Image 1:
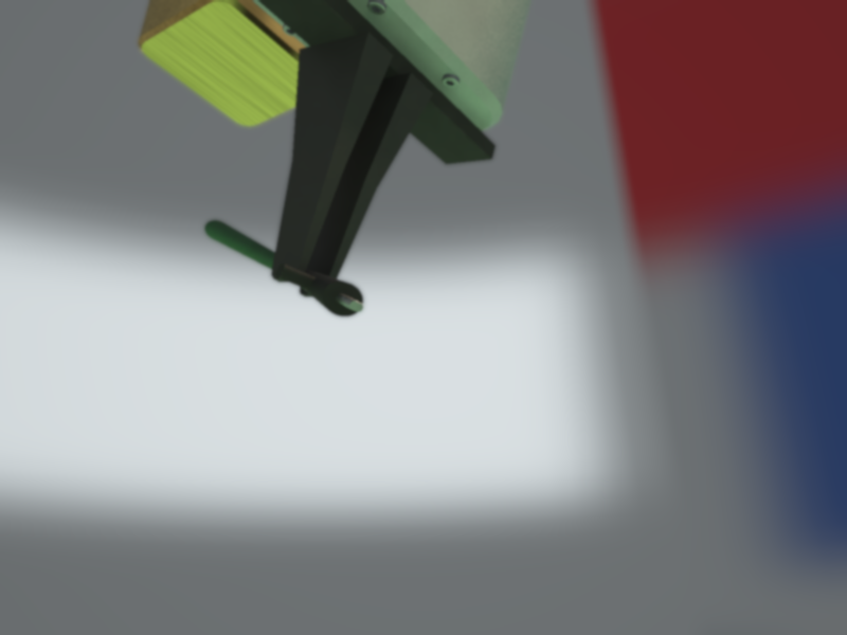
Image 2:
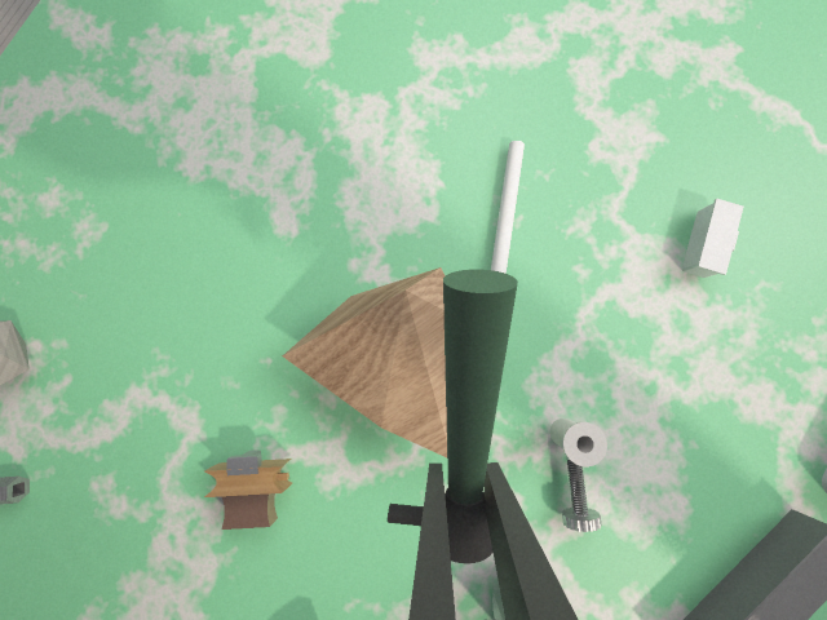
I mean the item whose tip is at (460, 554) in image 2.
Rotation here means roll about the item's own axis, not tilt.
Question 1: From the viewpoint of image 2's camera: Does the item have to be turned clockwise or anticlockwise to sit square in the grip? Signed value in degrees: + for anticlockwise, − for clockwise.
+6
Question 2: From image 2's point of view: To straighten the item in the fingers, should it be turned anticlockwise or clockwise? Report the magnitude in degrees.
anticlockwise, 6°
